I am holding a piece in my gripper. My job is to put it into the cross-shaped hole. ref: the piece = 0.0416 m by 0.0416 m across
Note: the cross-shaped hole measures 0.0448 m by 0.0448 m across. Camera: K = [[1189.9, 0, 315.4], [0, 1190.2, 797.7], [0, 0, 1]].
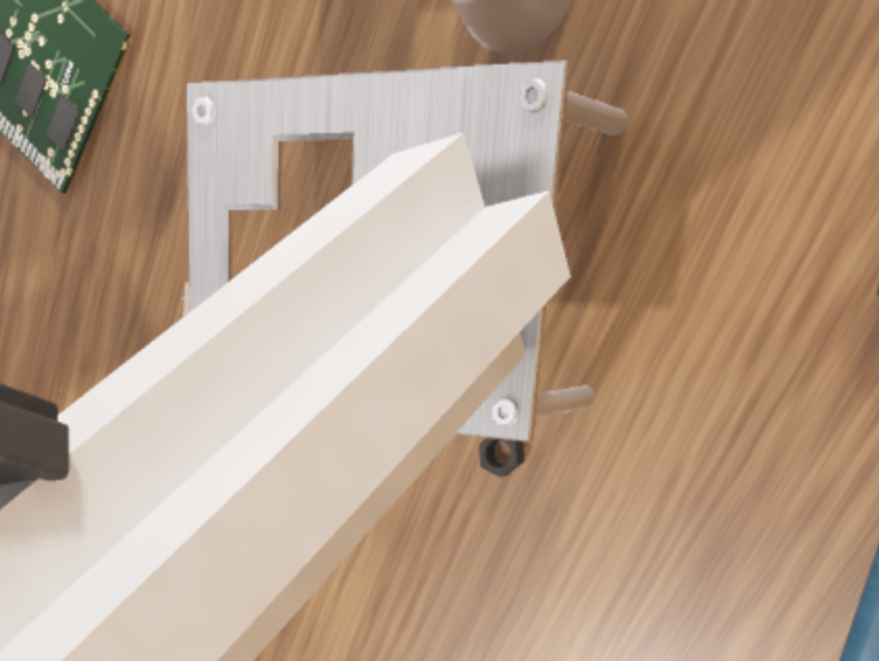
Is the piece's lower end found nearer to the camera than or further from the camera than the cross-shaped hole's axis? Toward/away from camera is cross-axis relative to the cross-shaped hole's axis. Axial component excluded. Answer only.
Nearer

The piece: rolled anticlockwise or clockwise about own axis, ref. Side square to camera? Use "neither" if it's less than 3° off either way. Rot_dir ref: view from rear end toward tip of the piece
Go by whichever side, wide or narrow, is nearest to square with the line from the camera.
Clockwise

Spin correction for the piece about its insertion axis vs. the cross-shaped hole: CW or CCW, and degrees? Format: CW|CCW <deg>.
CW 13

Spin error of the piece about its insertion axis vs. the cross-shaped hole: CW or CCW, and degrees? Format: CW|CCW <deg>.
CCW 13
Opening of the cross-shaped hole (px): [309, 257]
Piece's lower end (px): [464, 254]
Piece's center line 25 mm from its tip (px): [403, 312]
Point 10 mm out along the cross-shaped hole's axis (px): [283, 256]
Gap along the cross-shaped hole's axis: 8.3 mm
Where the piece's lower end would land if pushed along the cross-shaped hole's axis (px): [483, 255]
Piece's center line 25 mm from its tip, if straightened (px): [401, 251]
